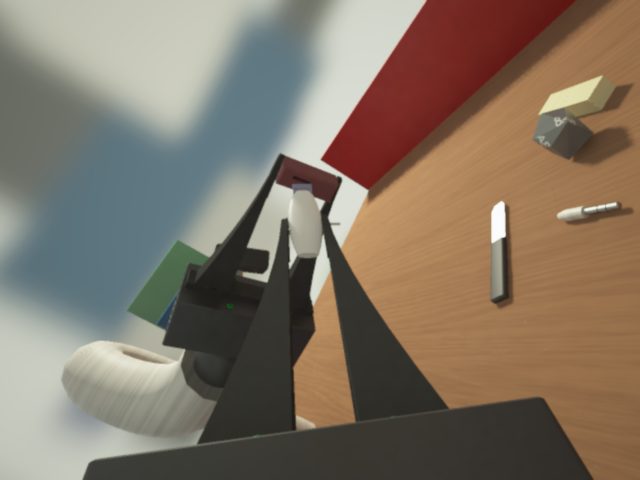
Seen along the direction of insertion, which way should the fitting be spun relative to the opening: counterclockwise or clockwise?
It should be spun clockwise.

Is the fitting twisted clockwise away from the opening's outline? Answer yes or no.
No

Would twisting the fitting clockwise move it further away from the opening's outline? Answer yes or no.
No

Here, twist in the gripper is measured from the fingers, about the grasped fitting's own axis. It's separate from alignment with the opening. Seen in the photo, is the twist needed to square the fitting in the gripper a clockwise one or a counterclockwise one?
It's a counterclockwise twist.

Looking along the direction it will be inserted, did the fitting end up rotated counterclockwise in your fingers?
No
